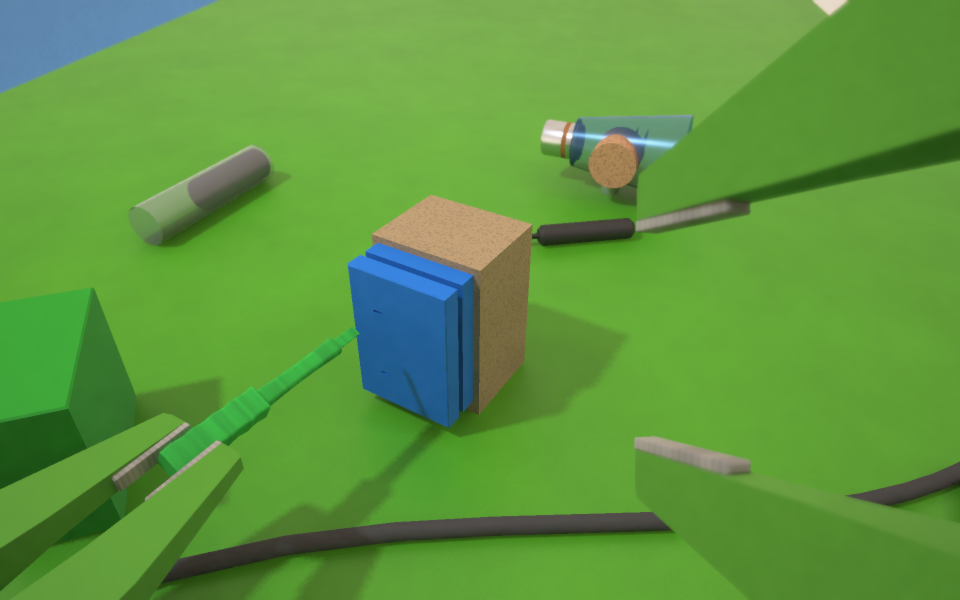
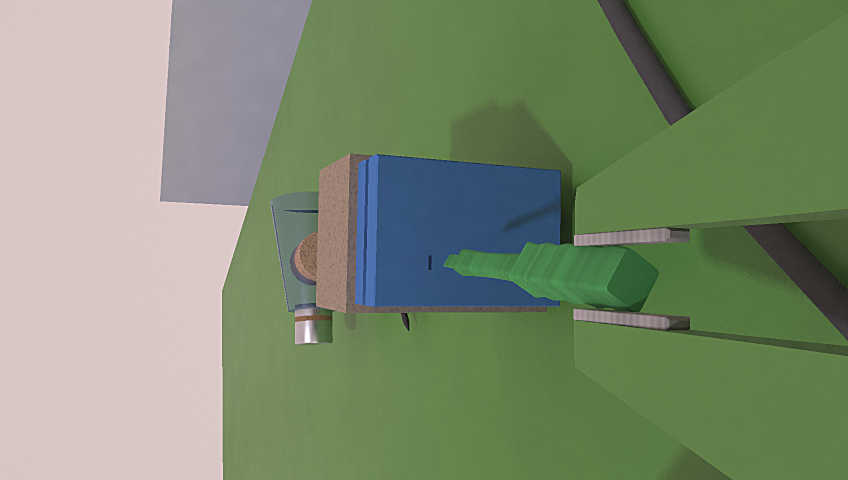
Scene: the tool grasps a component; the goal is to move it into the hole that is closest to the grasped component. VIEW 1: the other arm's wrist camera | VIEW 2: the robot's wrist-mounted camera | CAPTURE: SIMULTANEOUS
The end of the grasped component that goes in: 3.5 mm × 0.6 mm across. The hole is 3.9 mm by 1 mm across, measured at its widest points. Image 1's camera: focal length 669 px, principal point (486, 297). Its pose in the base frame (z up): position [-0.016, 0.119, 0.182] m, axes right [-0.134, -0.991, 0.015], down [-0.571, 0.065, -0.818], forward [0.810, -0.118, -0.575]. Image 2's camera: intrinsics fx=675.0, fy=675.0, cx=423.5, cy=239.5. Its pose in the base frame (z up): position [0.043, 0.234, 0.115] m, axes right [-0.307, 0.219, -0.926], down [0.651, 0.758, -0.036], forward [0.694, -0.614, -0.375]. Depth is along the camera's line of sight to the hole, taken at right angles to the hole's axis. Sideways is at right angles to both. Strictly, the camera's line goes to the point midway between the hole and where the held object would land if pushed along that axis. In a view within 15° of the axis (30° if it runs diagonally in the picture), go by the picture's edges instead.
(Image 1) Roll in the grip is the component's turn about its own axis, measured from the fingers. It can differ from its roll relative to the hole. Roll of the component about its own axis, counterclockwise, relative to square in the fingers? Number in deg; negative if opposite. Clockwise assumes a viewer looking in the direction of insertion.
-31
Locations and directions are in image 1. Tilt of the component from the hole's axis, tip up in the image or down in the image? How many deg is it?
down, 2°
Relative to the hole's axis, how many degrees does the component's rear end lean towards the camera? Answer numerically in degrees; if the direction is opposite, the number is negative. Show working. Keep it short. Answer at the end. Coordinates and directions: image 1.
If it were straight, the component would be seen about 55° from end-on
It's seen about 57° from end-on
Its rear end leans 57 - 55 = 2° away from the camera, so its tip points towards the camera
So: -2
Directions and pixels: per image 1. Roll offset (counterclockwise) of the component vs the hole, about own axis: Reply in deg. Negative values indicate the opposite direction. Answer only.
-31
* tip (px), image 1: (355, 330)
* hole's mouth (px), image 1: (378, 312)
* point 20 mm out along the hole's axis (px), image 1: (338, 344)
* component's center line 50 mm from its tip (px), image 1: (229, 423)
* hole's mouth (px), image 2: (430, 262)
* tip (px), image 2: (447, 260)
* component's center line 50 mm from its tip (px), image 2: (562, 272)
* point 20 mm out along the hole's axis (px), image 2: (462, 262)
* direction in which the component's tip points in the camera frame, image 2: [-0.38, -0.02, 0.93]
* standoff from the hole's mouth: 12.0 mm
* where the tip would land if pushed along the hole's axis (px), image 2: (428, 261)
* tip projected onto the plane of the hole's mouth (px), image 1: (378, 311)
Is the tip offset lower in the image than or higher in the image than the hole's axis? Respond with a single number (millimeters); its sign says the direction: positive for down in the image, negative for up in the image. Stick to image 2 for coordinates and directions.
-0.5
